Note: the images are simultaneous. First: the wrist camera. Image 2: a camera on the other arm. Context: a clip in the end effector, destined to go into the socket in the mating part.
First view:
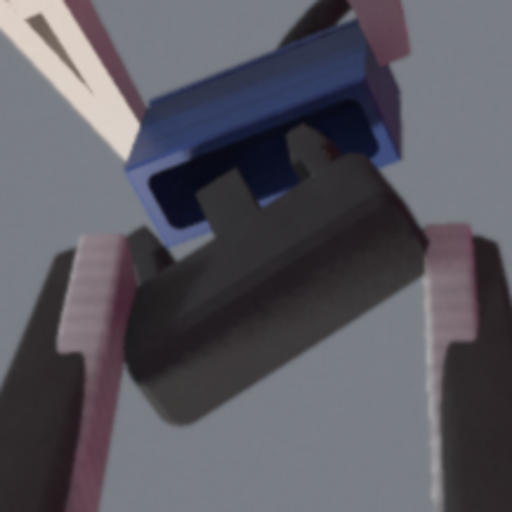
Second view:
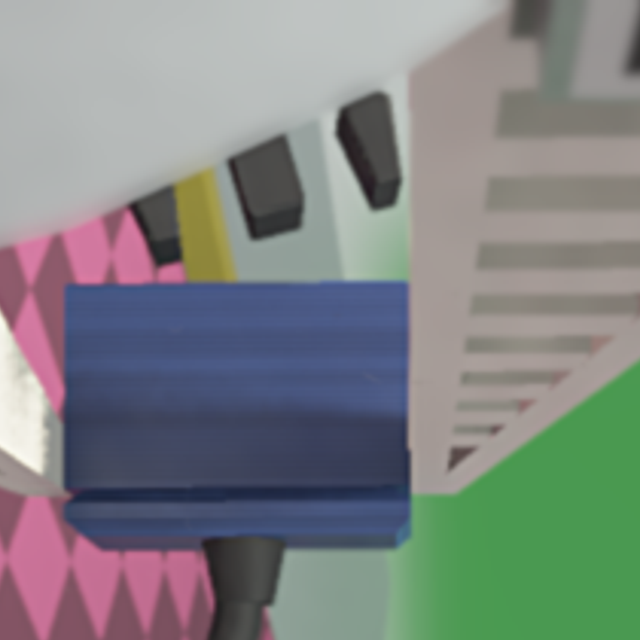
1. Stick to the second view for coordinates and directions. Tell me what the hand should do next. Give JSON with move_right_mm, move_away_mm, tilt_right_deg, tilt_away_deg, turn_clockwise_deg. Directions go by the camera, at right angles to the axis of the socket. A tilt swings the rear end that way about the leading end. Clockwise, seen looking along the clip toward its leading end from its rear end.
{"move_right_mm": -3.4, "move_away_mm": 0.3, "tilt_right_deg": 16, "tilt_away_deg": 0, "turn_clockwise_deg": 6}

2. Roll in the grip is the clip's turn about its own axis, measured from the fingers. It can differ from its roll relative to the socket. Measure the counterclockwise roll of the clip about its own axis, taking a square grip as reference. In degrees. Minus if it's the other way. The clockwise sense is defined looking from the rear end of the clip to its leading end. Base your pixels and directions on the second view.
+28
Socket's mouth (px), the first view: (262, 165)
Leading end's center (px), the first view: (231, 204)
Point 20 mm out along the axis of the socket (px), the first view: (249, 243)
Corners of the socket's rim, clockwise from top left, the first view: (142, 177), (356, 94), (383, 154), (173, 233)
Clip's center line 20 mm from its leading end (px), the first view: (260, 264)
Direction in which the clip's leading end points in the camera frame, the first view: [-0.25, -0.32, 0.92]
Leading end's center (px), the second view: (278, 223)
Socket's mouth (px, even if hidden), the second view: (243, 300)
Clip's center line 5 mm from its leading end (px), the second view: (263, 175)
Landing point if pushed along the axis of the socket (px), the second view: (278, 300)
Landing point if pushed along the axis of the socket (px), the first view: (237, 175)

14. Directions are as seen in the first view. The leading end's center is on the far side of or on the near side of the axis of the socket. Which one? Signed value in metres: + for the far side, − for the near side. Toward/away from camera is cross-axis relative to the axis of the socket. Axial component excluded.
+0.002

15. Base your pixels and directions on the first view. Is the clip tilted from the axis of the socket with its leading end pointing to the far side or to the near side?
Far side

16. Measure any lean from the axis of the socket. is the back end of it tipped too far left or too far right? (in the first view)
right

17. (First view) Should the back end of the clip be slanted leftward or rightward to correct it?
It should be slanted leftward.
